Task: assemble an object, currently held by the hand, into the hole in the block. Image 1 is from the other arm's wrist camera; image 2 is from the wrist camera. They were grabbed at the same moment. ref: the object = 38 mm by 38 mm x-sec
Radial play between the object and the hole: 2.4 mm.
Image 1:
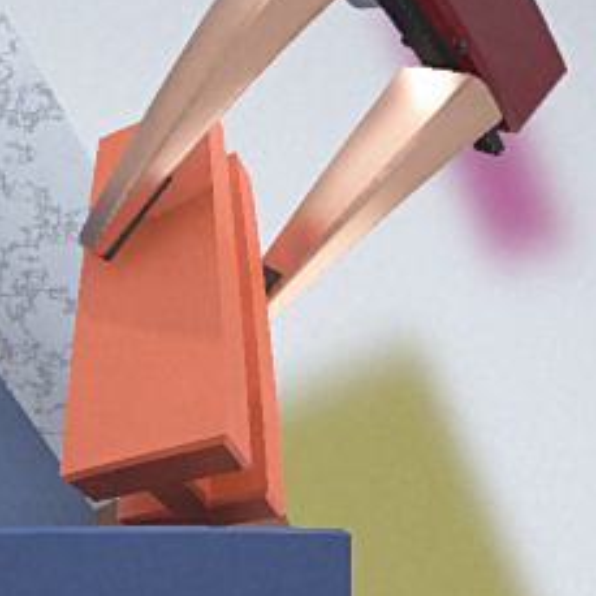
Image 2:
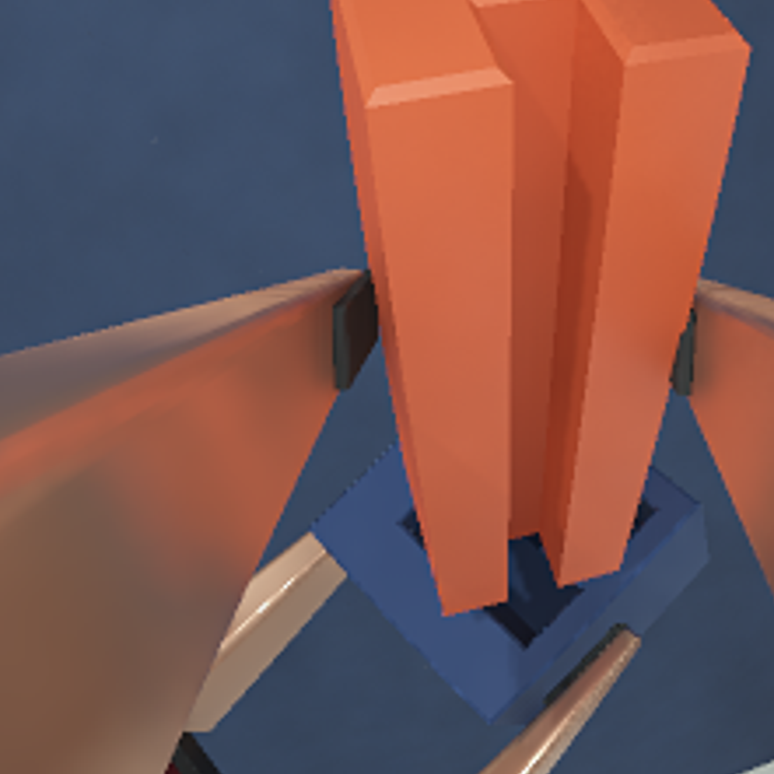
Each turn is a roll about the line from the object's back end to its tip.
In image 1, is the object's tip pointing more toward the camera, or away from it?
Toward

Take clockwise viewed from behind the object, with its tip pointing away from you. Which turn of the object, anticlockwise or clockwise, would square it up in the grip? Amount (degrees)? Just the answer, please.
17 degrees clockwise
